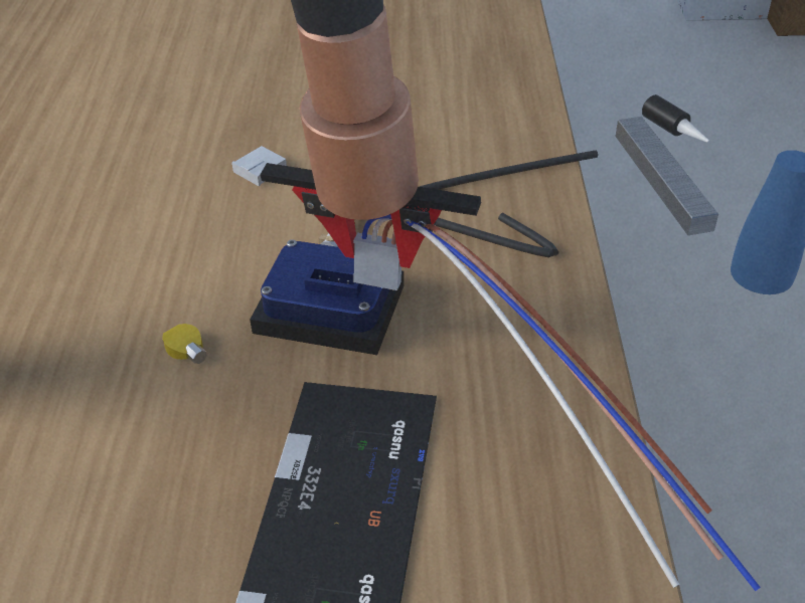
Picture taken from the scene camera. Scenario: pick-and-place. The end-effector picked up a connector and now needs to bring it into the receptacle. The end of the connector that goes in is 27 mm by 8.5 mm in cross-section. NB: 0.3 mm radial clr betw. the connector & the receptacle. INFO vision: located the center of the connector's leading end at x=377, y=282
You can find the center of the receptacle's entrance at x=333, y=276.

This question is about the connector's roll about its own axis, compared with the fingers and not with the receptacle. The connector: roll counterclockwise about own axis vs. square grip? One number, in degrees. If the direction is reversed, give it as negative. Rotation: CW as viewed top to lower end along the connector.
4
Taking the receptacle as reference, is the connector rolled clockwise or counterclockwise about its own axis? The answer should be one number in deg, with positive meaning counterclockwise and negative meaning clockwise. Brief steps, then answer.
Across its lower end, its midline runs from x=355, y=278 to x=398, y=287
Matched to the receptacle, that would run from x=355, y=278 to x=398, y=287
So it's rolled about 0°
Final answer: 0
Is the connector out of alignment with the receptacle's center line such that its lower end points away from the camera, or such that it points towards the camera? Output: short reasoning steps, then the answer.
If it were straight, the connector would be seen about 48° from end-on
It's seen about 56° from end-on
Its top leans 56 - 48 = 8° away from the camera, so its lower end points towards the camera
Final answer: towards
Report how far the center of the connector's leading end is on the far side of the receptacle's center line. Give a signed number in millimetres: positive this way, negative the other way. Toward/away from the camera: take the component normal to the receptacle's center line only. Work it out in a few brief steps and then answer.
Lower end at x=377, y=282, receptacle at x=333, y=276
Gap along the axis ≈ 1.2 mm
Pushed straight in, it lands at x=377, y=284
Its miss has a component of 10.5 px towards the camera
Scale that way ≈ 1.09 px/mm
Offset = 10.5 / 1.09 = 9.6 mm
Final answer: -9.6
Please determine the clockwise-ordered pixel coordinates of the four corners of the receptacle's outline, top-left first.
x=314, y=268, x=357, y=275, x=353, y=285, x=309, y=278
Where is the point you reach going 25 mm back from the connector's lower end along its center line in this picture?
x=378, y=247
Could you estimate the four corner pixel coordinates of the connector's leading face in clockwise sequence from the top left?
x=357, y=275, x=400, y=283, x=397, y=290, x=353, y=282
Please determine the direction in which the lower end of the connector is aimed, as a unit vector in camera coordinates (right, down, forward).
[-0.05, 0.82, 0.58]
